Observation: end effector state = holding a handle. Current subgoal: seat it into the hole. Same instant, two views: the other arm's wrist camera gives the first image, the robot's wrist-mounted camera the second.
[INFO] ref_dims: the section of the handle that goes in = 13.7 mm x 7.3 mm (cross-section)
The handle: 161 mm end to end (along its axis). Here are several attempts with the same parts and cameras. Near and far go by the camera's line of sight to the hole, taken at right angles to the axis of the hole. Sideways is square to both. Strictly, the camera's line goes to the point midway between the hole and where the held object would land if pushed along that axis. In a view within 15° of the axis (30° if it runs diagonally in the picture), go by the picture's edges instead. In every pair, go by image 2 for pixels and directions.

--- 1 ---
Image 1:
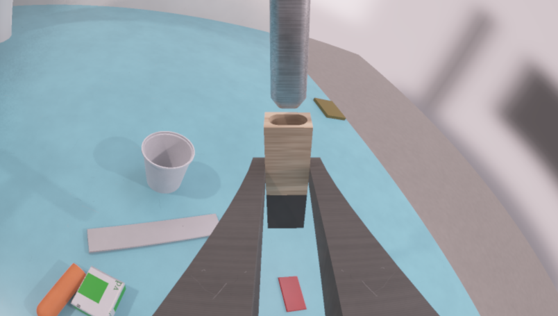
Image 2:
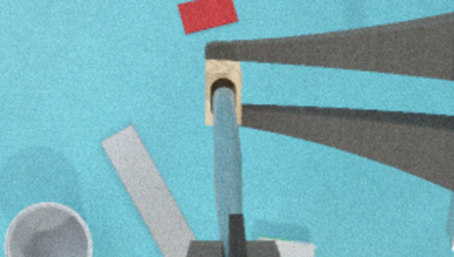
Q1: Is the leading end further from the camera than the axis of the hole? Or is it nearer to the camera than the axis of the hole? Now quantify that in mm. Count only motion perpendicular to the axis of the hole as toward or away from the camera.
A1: 0 mm
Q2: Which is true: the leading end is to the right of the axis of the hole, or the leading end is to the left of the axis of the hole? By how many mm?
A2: 0 mm
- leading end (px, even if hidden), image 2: (223, 103)
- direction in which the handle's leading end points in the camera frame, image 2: [0.02, -0.49, 0.87]

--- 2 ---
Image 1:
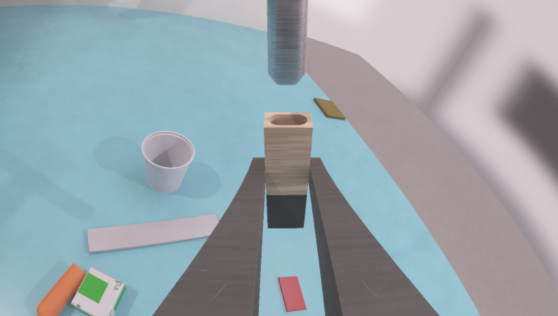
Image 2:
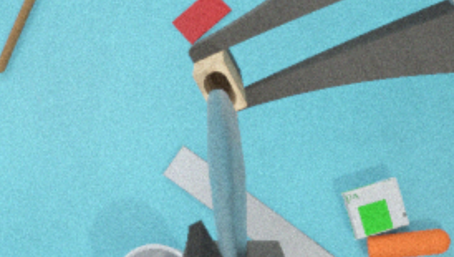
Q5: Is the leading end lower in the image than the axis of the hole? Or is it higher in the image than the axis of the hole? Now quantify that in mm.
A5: lower, 1 mm
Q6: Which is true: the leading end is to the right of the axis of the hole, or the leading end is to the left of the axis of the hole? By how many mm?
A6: 0 mm
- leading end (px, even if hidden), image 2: (222, 104)
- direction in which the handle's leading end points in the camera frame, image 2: [0.01, -0.49, 0.87]

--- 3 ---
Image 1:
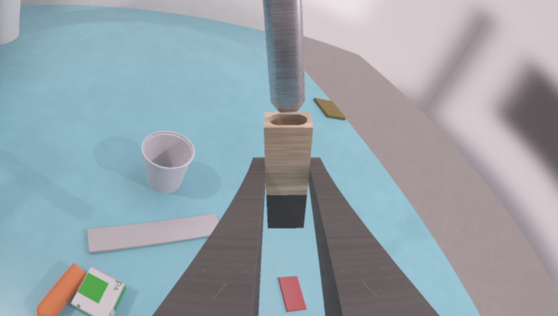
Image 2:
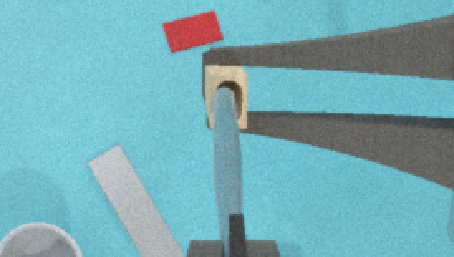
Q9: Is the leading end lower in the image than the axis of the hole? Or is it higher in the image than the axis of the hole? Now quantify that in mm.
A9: 0 mm
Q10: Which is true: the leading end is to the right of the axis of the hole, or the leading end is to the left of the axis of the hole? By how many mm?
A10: left, 2 mm
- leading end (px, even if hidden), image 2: (223, 103)
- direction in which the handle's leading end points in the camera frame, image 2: [0.02, -0.49, 0.87]

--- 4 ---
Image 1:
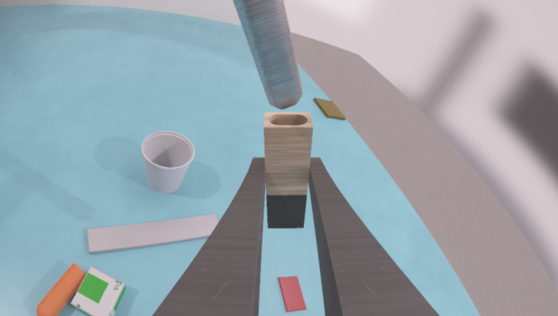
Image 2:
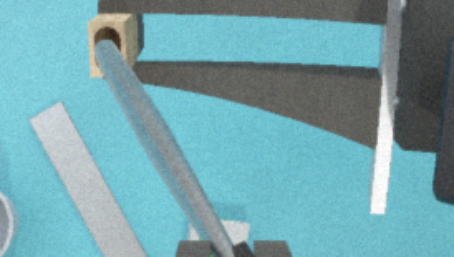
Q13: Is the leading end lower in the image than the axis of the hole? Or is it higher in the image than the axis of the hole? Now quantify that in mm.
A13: 0 mm
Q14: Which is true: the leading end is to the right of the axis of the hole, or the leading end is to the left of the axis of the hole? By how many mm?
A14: 0 mm
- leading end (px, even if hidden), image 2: (105, 54)
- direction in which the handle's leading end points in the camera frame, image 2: [-0.33, -0.62, 0.71]

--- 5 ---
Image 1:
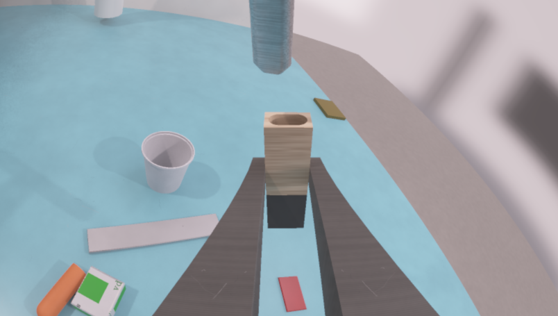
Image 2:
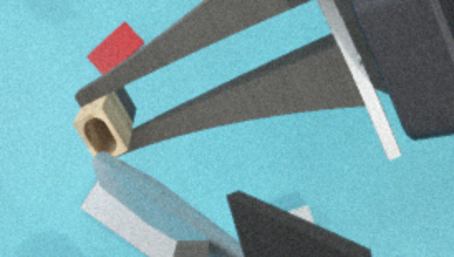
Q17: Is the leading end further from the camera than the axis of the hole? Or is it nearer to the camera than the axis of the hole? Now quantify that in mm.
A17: further, 4 mm
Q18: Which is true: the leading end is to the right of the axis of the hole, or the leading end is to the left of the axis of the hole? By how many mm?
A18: right, 5 mm
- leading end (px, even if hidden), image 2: (103, 169)
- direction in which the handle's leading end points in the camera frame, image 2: [-0.35, -0.28, 0.89]

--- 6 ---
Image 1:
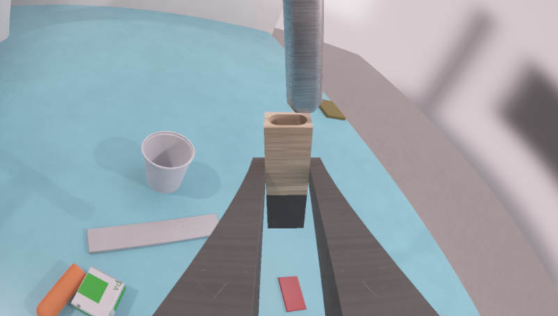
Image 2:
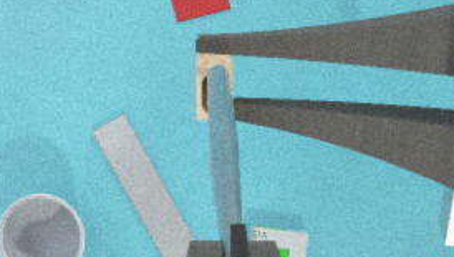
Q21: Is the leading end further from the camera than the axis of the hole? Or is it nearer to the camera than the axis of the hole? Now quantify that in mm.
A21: nearer, 6 mm
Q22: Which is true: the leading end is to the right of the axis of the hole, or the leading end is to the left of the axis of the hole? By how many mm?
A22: right, 1 mm
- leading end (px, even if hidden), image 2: (217, 80)
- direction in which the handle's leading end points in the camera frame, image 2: [-0.01, -0.56, 0.83]
